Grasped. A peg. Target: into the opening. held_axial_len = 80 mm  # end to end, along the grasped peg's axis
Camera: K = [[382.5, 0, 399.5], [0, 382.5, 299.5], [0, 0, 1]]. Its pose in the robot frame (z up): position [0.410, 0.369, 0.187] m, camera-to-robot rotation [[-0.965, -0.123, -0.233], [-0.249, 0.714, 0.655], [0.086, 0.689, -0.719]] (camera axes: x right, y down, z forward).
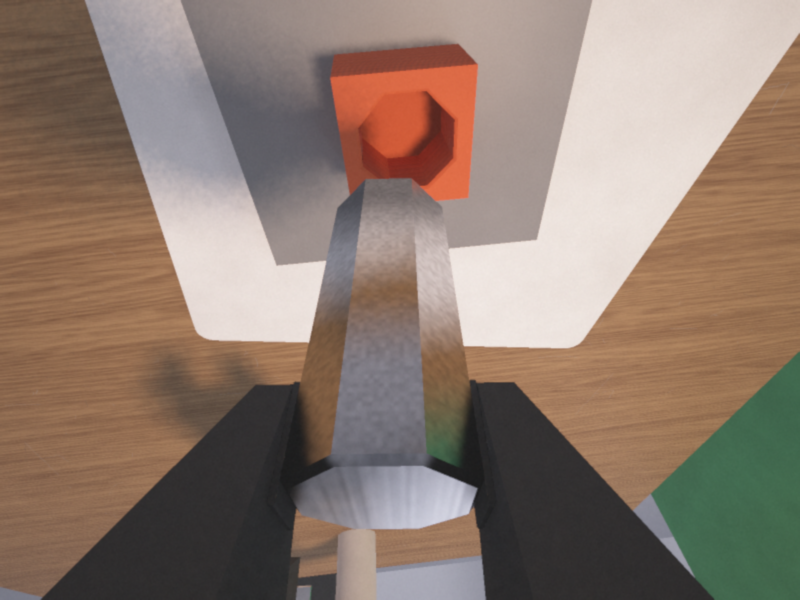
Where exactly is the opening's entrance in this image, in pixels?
(407, 145)

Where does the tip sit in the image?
(390, 223)

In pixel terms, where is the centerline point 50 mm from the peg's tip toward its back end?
(387, 353)

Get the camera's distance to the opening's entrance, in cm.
15.5 cm

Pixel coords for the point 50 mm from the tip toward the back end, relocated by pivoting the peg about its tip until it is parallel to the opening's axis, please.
(406, 351)

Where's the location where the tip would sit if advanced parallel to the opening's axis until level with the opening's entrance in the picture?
(383, 164)

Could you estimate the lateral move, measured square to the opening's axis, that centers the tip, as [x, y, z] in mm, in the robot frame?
[-7.5, -9.2, 0.0]

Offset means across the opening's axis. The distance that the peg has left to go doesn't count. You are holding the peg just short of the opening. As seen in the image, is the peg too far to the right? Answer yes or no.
No

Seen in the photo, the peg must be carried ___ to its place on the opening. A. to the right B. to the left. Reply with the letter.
A

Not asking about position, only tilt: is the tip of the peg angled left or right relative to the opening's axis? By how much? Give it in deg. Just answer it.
Right, 5 deg

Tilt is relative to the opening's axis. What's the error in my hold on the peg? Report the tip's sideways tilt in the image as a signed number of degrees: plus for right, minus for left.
5°

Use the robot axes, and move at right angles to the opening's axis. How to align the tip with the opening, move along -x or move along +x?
-x

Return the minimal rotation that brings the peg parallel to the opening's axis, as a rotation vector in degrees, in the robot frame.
[2, -4, 0]

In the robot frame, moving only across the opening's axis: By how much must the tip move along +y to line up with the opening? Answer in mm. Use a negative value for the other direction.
-9.2

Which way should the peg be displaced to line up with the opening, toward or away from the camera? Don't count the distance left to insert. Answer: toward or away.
toward

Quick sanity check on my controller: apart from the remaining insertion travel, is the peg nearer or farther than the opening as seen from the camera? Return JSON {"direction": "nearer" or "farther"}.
{"direction": "farther"}
